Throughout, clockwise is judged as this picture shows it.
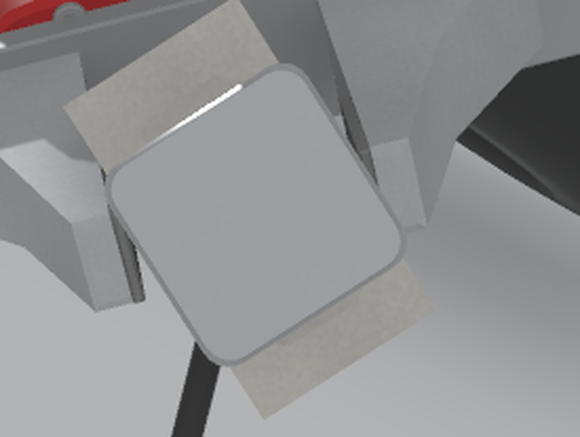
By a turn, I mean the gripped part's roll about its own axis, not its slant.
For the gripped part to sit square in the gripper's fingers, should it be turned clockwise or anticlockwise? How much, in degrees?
18.4° clockwise
